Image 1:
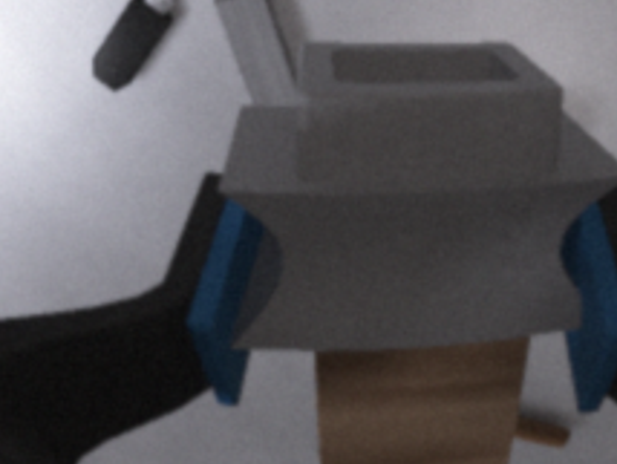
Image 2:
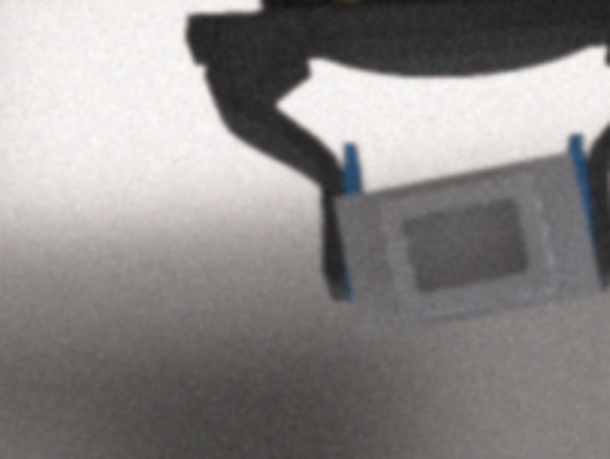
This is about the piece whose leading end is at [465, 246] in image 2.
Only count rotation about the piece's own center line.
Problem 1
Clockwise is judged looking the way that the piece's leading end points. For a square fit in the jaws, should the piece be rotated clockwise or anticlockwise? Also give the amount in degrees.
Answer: Anticlockwise, 9.1°
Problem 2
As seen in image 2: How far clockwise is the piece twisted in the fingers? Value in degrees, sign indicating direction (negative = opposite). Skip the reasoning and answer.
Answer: -9.1
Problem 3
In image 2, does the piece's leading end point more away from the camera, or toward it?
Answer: Toward
